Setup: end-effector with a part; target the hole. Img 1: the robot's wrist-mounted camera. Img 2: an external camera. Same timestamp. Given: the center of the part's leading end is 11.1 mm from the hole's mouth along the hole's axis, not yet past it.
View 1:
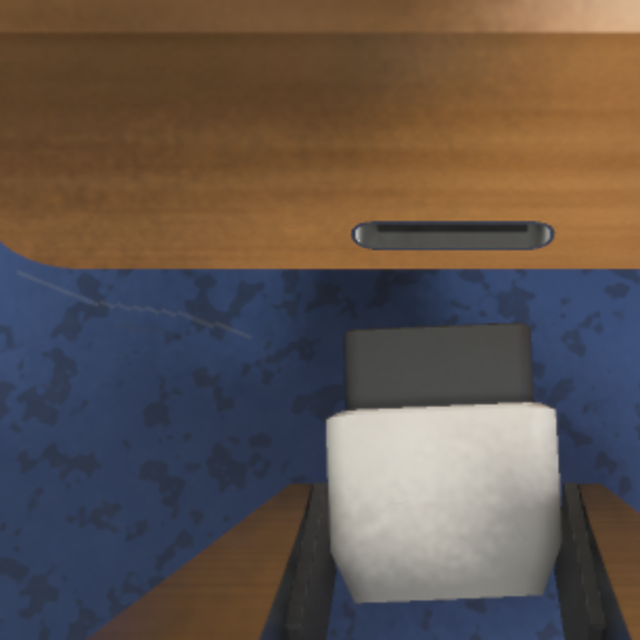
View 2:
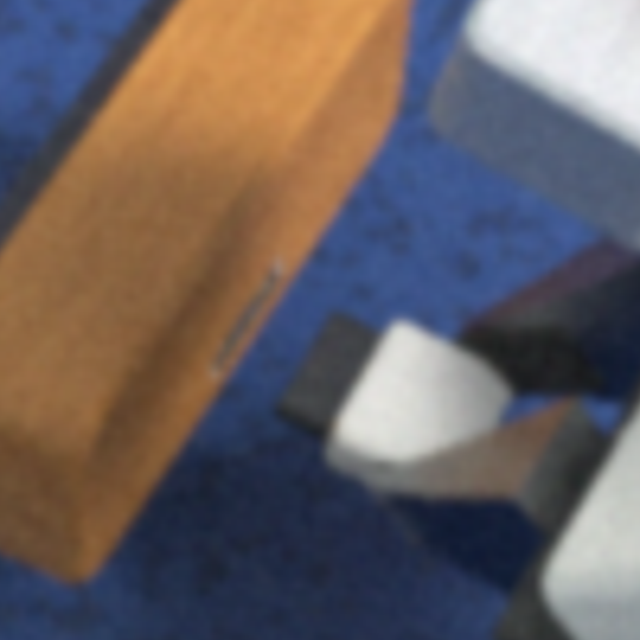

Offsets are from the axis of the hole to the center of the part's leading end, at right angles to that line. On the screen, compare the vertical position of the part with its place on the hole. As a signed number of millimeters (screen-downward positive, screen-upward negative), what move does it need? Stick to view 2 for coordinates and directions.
-2.8 mm

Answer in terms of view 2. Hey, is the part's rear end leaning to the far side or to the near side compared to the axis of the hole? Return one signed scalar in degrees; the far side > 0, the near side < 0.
7

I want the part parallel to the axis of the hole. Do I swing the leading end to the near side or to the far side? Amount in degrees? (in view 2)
7° to the far side

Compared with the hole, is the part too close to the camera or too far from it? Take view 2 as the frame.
Too far

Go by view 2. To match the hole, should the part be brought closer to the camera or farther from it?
Closer

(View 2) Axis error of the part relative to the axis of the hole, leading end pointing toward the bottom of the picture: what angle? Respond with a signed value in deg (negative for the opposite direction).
-1
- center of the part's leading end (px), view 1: x=436, y=331
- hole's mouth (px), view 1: x=452, y=235
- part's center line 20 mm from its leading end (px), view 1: x=444, y=499
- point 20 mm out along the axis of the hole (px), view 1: x=453, y=397
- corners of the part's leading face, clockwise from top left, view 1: x=340, y=329, x=532, y=321, x=528, y=333, x=345, y=341
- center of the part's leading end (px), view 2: x=303, y=362
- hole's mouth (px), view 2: x=247, y=317
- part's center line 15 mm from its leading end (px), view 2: x=388, y=403
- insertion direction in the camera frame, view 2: [-0.85, -0.40, 0.33]
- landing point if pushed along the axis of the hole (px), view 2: x=241, y=333
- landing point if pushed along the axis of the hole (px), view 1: x=437, y=244

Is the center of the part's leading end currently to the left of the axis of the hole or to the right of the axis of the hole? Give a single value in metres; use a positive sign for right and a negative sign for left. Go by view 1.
-0.0019

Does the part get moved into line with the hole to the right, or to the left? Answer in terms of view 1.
right
